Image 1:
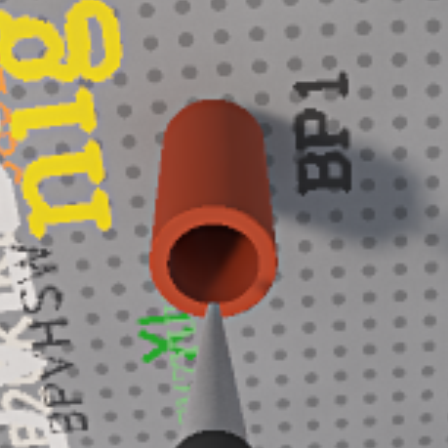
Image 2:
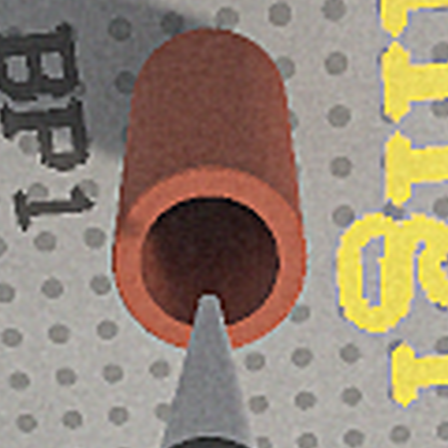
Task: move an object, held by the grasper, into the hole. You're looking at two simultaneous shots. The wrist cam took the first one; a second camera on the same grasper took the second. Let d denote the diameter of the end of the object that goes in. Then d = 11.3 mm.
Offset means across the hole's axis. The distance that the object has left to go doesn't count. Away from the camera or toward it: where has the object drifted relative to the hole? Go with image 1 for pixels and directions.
Away from it

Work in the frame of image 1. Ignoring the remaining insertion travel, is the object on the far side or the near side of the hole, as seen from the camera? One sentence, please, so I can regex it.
It is on the far side.
